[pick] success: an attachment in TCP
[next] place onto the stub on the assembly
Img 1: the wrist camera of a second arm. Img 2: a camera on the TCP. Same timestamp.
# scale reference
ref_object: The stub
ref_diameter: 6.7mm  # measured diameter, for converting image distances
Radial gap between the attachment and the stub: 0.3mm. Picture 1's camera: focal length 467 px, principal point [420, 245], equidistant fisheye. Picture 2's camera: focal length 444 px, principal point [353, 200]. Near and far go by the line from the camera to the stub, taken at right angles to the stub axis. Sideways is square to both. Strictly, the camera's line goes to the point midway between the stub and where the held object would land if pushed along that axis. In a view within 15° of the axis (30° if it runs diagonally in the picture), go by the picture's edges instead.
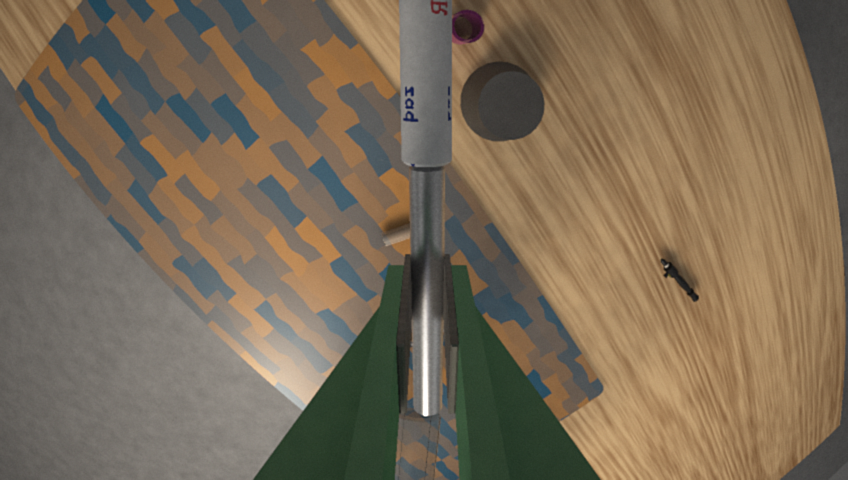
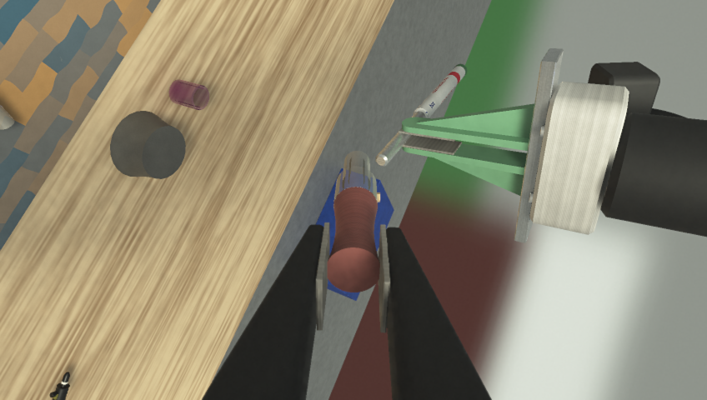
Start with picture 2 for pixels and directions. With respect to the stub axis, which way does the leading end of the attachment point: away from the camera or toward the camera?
Away

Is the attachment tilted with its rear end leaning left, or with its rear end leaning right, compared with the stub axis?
Right
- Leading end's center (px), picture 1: [417, 414]
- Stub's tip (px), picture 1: [427, 409]
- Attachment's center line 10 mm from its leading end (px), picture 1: [414, 448]
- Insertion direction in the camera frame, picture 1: [-0.01, -0.93, -0.37]
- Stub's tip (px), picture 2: [380, 161]
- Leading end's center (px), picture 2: [357, 162]
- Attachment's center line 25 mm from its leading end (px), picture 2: [356, 185]
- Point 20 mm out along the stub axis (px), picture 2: [363, 181]
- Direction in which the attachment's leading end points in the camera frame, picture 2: [0.02, -0.47, 0.88]
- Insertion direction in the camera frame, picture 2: [0.44, -0.52, 0.73]
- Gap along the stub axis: 9.0 mm
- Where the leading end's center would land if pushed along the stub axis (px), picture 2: [365, 154]
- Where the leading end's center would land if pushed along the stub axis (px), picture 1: [417, 387]
